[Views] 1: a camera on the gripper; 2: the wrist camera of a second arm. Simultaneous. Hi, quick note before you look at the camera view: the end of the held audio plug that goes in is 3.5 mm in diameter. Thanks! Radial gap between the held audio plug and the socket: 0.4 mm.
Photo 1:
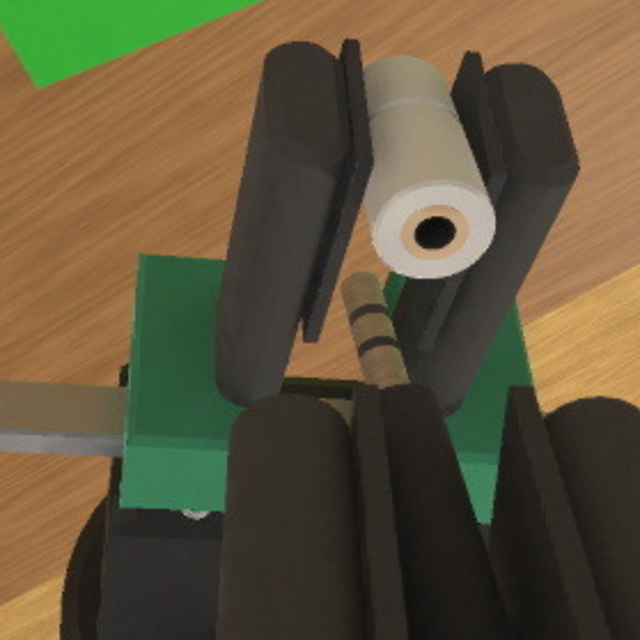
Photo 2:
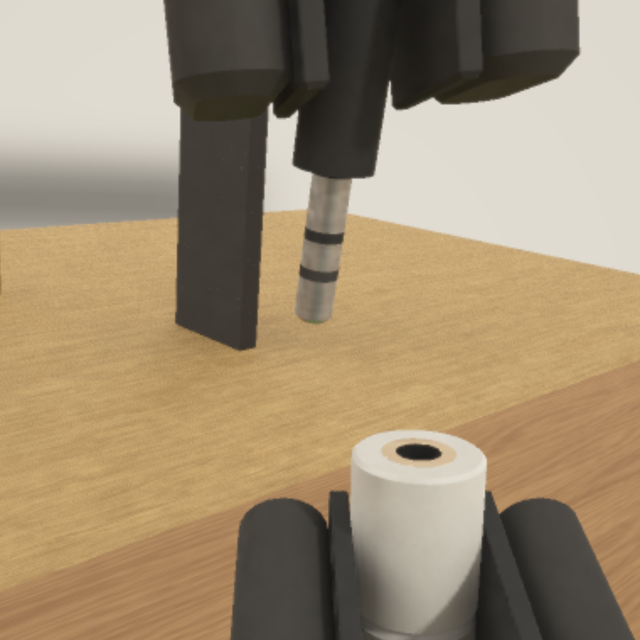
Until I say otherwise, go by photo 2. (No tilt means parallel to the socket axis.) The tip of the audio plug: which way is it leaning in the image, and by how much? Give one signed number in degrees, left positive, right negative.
8°
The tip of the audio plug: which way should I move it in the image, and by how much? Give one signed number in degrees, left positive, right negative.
-8°
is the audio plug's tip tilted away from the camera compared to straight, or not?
yes
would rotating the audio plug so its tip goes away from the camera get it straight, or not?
no
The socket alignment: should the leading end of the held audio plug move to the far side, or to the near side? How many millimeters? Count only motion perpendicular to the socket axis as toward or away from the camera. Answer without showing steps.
1.9 mm to the near side
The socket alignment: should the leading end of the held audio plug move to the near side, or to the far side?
near side
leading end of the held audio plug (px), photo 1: (358, 280)
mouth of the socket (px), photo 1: (434, 233)
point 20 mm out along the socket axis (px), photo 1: (476, 374)
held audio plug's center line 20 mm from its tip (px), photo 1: (413, 476)
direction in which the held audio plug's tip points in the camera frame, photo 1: [-0.16, -0.67, 0.72]
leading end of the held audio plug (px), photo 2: (312, 318)
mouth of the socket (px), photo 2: (418, 452)
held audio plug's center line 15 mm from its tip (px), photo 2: (334, 156)
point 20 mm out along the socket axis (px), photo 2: (427, 237)
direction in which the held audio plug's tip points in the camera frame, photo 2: [-0.12, 0.92, 0.38]
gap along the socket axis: 12.1 mm
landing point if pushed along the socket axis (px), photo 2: (311, 440)
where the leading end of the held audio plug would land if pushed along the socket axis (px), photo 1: (343, 201)
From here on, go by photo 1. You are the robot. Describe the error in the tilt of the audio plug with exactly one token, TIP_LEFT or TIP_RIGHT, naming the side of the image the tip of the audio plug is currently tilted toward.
TIP_LEFT
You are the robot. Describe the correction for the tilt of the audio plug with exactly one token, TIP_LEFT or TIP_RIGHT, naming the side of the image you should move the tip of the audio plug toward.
TIP_RIGHT
